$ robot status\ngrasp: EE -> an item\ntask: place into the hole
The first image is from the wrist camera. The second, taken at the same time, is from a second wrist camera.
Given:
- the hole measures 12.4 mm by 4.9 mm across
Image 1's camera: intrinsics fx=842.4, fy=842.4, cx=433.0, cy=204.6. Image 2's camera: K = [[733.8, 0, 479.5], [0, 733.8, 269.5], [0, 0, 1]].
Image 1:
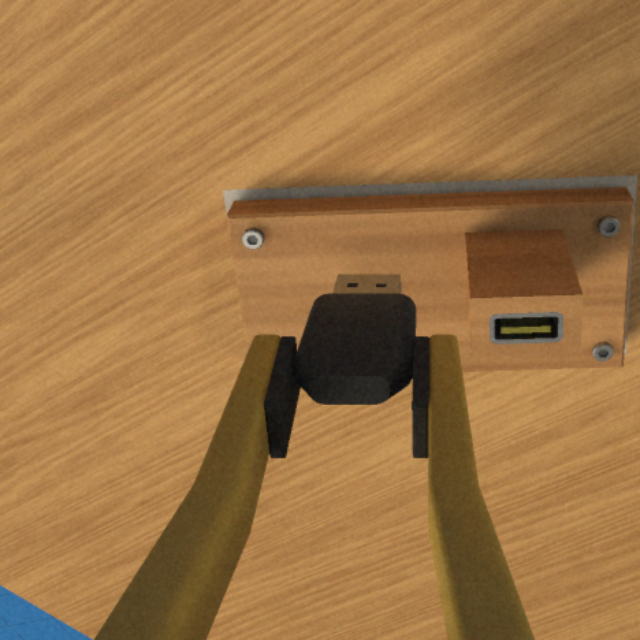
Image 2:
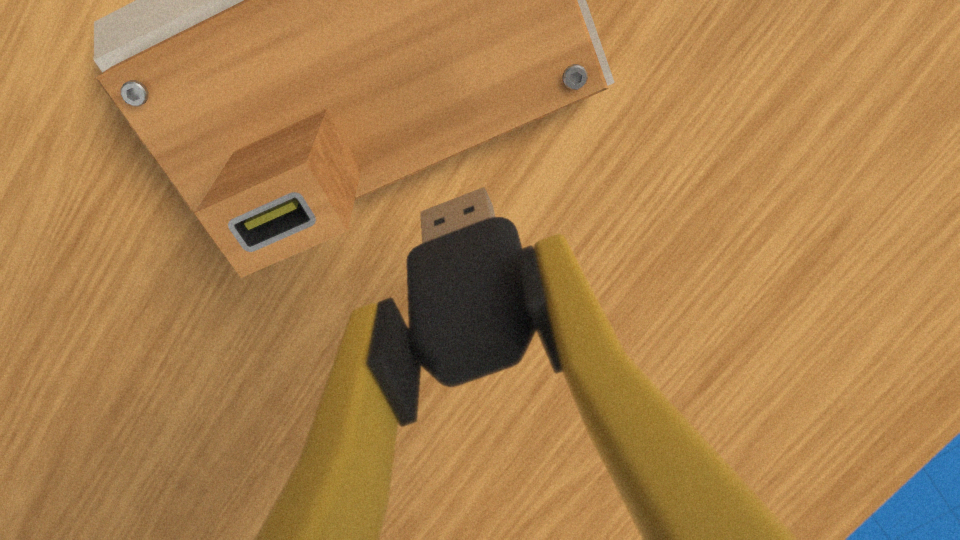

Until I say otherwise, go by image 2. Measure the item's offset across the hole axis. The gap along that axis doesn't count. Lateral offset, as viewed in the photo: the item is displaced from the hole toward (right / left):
Right
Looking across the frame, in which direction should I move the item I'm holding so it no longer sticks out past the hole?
To the left.
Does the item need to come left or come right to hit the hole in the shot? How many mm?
Left, 31 mm
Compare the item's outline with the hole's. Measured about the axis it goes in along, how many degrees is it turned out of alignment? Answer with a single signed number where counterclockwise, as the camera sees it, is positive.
-2 degrees
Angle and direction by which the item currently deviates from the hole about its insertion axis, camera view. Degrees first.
2° clockwise
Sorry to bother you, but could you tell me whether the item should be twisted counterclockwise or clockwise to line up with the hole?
Counterclockwise
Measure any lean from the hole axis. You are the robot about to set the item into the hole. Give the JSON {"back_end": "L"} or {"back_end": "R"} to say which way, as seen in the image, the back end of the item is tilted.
{"back_end": "R"}
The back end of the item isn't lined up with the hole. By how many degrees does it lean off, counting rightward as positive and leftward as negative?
+4°
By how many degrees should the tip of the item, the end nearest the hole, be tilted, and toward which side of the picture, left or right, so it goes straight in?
4° to the right
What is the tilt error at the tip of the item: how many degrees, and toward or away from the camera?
5° toward the camera
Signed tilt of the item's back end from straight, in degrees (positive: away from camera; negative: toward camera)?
+5°
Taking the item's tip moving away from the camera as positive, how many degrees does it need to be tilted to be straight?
5°
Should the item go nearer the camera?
No
